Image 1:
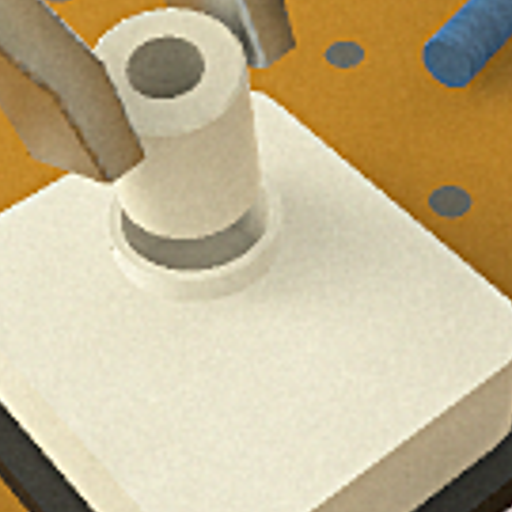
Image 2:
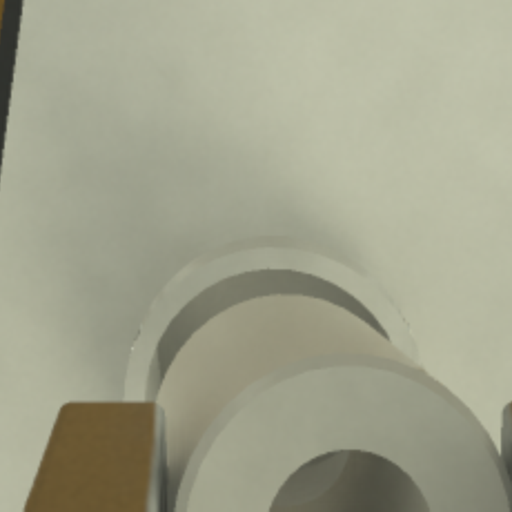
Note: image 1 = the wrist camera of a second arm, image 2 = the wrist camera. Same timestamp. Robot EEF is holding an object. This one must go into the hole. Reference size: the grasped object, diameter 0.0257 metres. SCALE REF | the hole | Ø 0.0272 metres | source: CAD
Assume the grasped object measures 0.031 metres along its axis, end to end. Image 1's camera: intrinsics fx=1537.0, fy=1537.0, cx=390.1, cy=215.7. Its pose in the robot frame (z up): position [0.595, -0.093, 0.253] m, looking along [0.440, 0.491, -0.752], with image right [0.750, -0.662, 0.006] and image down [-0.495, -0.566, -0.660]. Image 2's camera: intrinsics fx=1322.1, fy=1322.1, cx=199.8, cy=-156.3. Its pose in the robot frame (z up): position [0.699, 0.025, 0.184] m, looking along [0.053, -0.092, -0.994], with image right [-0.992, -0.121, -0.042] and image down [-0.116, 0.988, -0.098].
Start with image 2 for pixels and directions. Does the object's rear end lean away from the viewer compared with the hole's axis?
No
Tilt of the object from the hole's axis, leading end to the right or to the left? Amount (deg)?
Left, 7°
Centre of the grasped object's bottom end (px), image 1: [188, 177]
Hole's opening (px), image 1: [195, 213]
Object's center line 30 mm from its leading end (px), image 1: [166, 72]
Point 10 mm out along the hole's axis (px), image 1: [190, 176]
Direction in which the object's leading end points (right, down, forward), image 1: [0.01, 0.53, 0.84]
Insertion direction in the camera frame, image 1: [-0.01, 0.66, 0.75]
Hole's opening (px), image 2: [275, 403]
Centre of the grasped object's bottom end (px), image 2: [286, 435]
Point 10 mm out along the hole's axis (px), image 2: [277, 437]
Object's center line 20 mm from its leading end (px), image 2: [322, 496]
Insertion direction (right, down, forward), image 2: [0.04, 0.10, 0.99]
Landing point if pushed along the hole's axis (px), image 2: [283, 399]
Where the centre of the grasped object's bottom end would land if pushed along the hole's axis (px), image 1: [194, 217]
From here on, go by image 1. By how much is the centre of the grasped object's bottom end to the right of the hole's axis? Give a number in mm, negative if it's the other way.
-0.4
